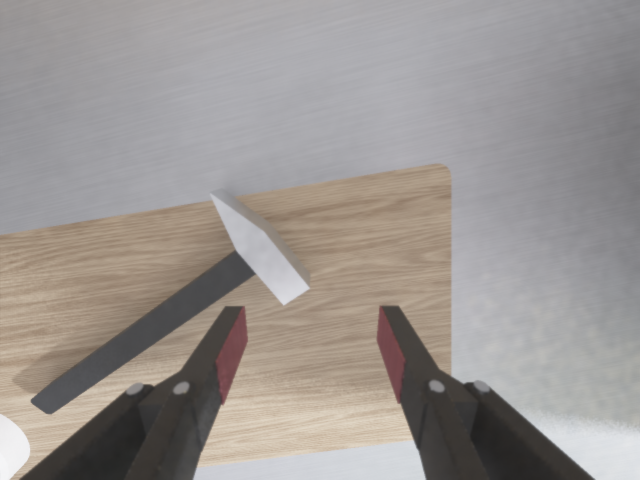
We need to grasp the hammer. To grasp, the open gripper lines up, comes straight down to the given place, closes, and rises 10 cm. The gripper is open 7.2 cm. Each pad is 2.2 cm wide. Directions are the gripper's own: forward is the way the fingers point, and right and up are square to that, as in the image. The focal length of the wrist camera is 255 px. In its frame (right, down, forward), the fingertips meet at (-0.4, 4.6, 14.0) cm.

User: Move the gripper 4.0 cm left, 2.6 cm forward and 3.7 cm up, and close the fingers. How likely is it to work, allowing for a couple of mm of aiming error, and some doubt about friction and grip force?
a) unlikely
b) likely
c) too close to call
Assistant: a

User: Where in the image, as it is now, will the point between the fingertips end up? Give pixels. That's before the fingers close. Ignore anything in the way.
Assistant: (246, 244)

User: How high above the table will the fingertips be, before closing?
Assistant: 2.4 cm
